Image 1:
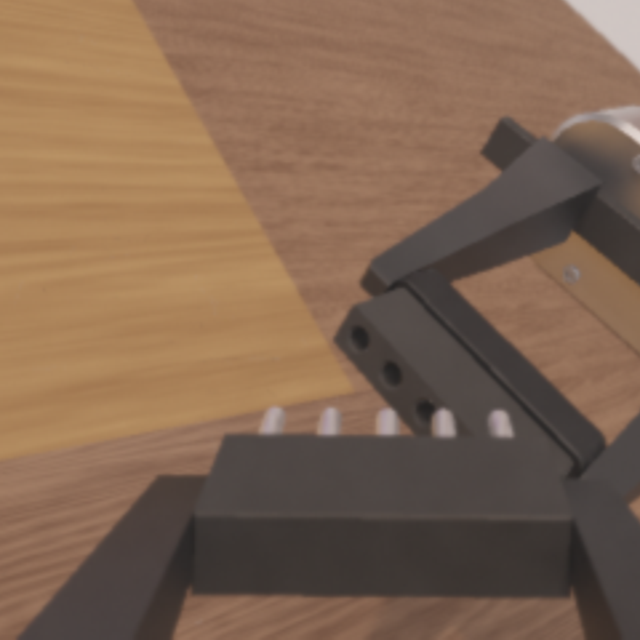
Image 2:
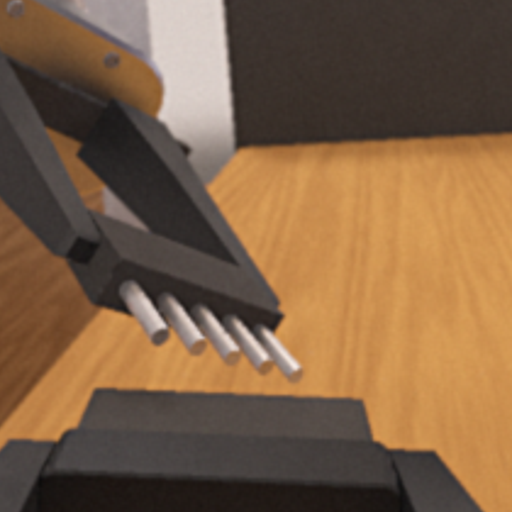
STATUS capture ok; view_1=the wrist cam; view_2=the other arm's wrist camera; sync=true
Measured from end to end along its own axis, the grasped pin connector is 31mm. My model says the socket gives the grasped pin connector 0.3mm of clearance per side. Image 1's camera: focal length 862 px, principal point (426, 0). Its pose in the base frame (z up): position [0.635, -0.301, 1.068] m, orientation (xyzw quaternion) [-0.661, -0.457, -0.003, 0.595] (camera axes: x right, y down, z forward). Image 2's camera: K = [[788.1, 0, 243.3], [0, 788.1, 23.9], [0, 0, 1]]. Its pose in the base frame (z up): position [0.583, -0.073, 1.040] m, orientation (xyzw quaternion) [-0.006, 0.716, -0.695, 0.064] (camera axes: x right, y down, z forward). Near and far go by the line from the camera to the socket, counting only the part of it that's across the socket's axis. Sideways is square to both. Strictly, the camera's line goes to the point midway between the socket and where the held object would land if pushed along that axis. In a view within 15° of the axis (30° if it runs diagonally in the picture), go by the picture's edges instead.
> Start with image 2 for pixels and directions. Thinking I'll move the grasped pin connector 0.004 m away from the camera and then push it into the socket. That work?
Not yet. Swing the grasped pin connector's back end 32.6 degrees right and 16.4 degrees away from the camera, pivoting on its leading end. Roll it 31.1 degrees clockwise, as seen from its back end. Then make that move, and guide it straight in.
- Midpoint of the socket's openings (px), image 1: (424, 413)
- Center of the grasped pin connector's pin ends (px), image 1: (387, 419)
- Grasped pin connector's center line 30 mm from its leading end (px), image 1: (383, 553)
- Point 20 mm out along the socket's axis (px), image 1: (342, 462)
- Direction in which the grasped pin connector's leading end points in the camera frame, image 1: [-0.03, 0.00, 1.00]
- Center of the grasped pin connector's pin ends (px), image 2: (233, 357)
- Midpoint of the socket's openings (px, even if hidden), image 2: (227, 420)
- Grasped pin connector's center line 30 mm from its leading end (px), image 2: (157, 260)
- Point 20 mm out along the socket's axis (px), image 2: (232, 361)
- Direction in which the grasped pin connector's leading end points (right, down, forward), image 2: [0.50, 0.29, -0.82]
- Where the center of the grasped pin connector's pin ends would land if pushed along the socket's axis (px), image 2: (230, 394)
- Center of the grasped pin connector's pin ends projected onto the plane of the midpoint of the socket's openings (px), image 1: (434, 393)
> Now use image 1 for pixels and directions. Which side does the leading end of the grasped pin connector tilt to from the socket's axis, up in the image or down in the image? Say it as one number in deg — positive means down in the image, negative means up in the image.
-22.9
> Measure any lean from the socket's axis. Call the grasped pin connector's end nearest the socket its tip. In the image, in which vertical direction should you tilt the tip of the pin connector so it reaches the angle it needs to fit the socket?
Down
